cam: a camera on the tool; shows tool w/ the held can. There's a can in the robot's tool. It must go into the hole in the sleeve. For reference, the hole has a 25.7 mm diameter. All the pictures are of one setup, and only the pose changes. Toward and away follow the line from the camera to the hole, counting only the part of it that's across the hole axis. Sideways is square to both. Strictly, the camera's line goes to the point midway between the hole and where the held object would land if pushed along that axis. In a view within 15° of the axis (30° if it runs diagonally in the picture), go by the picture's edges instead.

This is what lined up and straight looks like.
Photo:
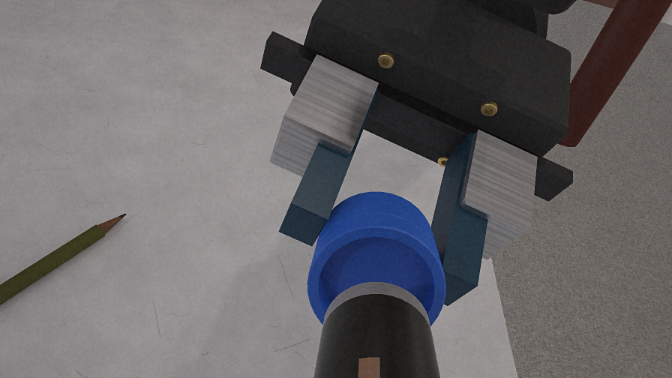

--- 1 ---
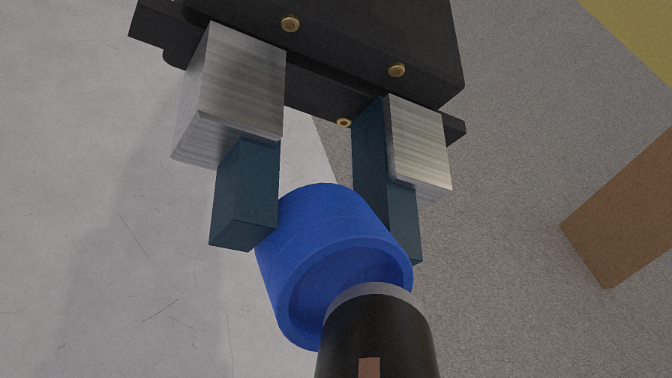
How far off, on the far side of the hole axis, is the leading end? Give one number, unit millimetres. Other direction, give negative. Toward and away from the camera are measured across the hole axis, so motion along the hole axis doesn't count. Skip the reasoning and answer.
+1.1
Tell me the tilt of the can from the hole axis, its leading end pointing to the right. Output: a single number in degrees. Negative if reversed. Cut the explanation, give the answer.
+16
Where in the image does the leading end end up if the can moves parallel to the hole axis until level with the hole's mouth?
(360,295)
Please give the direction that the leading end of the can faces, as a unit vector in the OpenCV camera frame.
[0.07, -0.31, 0.95]

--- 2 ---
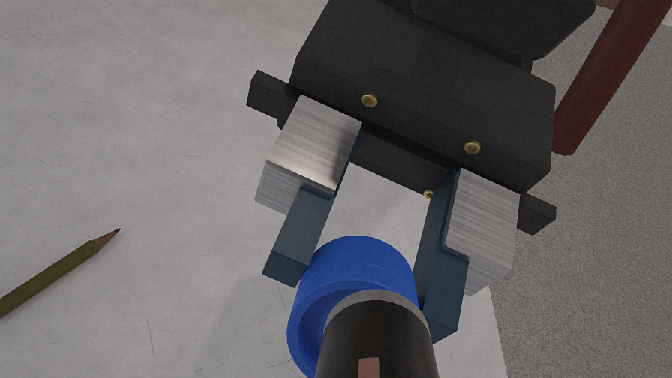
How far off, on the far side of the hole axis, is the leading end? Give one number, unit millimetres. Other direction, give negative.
-9.3
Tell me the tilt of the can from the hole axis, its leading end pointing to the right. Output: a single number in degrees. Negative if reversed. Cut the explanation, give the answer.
0
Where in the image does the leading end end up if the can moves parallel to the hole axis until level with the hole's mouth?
(375,304)
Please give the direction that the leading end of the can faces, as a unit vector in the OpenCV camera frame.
[0.07, -0.25, 0.97]

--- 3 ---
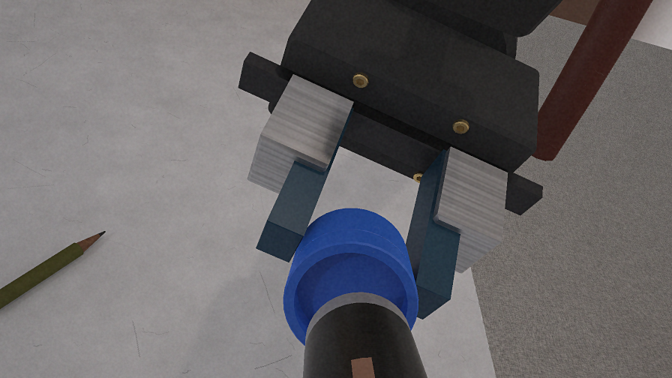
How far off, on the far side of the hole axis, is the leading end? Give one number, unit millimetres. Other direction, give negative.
-1.1
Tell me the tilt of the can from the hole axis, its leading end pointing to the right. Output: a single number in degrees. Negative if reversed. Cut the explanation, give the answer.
-4
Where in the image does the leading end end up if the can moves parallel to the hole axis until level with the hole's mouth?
(357,300)
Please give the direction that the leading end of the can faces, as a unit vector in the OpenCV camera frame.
[-0.03, -0.22, 0.97]

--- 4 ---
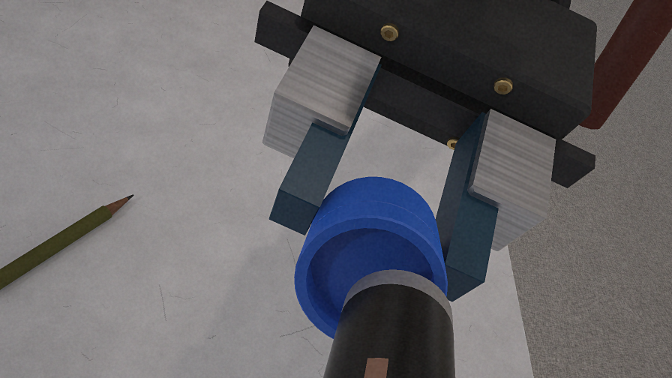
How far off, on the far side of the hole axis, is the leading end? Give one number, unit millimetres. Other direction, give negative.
+2.2
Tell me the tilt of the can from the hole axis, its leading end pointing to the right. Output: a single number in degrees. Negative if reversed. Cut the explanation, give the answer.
+4
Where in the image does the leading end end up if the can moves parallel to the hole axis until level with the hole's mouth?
(397,297)
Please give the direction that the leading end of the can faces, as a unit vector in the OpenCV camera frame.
[0.19, -0.41, 0.89]

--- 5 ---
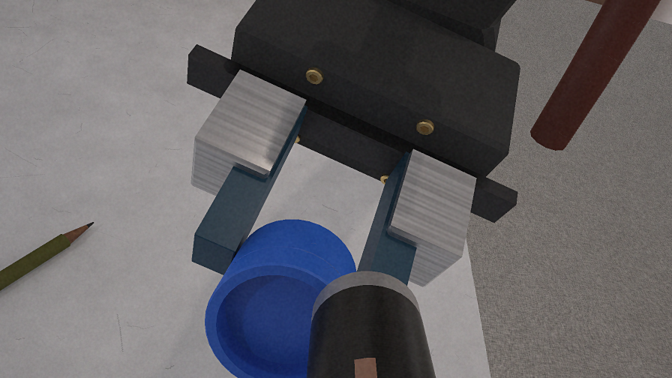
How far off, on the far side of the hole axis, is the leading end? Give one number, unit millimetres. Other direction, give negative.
-9.4
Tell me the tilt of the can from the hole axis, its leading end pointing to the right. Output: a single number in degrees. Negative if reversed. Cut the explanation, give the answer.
-4
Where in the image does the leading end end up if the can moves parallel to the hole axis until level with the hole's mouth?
(365,306)
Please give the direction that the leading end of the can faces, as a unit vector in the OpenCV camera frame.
[0.01, -0.39, 0.92]
